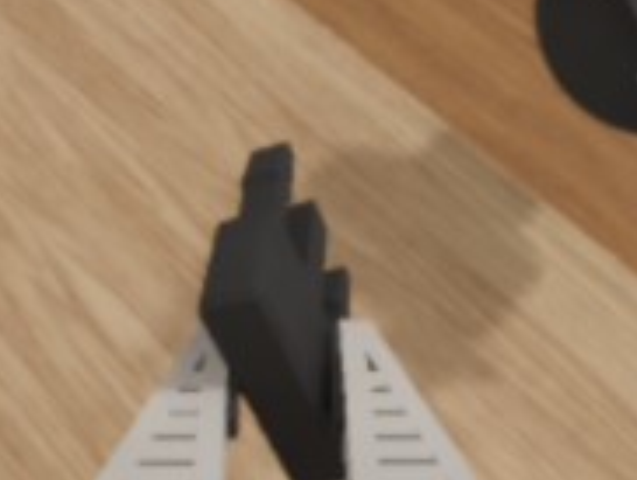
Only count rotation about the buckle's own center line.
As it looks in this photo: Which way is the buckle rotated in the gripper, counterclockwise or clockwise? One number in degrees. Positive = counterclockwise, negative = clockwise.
21
